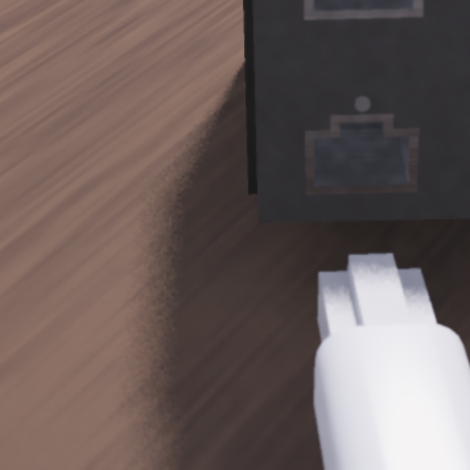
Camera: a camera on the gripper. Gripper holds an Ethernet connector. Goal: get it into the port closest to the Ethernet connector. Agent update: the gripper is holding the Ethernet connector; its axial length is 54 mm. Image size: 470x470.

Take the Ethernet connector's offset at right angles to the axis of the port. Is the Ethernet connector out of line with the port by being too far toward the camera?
No
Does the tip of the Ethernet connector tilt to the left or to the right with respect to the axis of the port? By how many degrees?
Left, 4°
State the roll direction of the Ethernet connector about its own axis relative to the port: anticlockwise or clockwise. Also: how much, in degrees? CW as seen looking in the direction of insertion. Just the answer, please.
Clockwise, 1°
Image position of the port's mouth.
[361, 161]
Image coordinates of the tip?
[368, 292]
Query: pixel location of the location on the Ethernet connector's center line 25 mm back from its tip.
[402, 438]
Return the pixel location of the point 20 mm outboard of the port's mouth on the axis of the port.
[373, 247]
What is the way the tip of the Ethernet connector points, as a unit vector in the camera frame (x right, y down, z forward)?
[-0.06, -0.47, 0.88]
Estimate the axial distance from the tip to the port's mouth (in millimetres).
27.0 mm
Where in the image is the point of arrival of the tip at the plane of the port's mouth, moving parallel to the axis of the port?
[352, 171]
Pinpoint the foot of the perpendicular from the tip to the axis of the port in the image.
[378, 281]
